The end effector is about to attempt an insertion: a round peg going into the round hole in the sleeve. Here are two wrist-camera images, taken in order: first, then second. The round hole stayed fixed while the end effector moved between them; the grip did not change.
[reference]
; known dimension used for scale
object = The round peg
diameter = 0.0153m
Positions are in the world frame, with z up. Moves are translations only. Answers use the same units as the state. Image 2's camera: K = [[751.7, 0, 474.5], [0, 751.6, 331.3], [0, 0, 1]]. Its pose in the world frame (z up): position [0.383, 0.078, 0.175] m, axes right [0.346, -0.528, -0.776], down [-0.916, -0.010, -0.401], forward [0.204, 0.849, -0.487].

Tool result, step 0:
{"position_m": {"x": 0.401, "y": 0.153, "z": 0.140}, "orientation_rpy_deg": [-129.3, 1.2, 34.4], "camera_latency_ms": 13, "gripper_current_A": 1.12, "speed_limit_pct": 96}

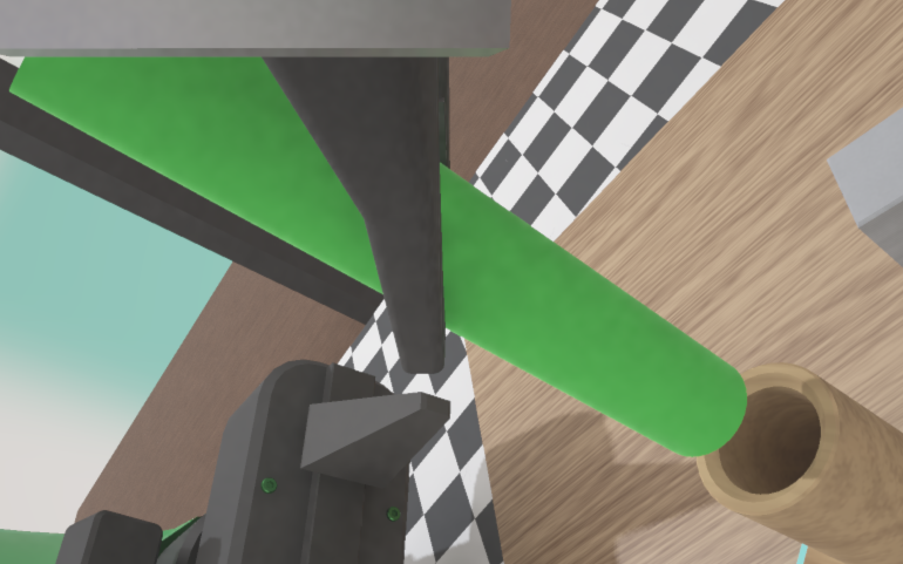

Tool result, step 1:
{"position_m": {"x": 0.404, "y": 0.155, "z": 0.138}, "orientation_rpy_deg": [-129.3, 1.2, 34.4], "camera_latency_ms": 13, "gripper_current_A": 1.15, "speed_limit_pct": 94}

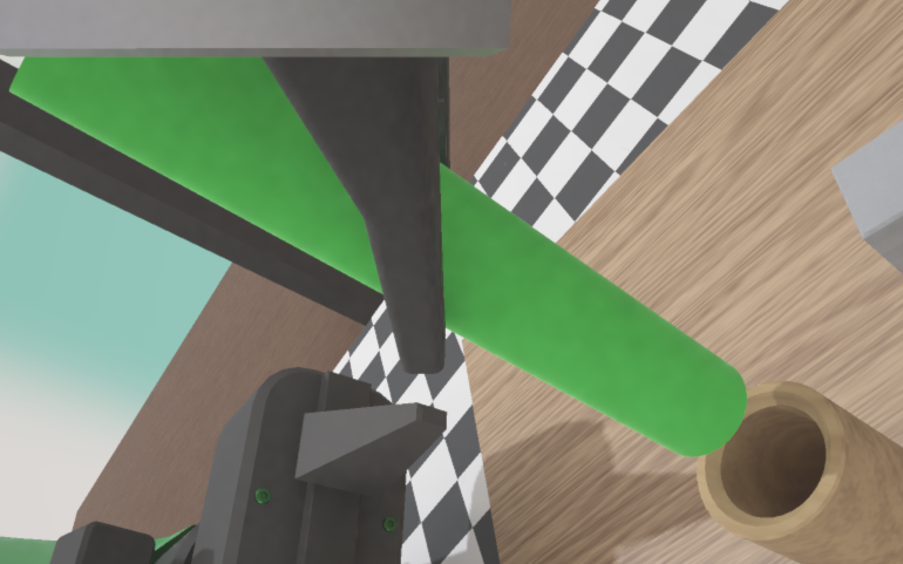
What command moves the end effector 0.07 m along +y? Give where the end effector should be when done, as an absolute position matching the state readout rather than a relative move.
{"x": 0.404, "y": 0.225, "z": 0.138}
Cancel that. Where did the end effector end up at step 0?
{"x": 0.401, "y": 0.153, "z": 0.140}
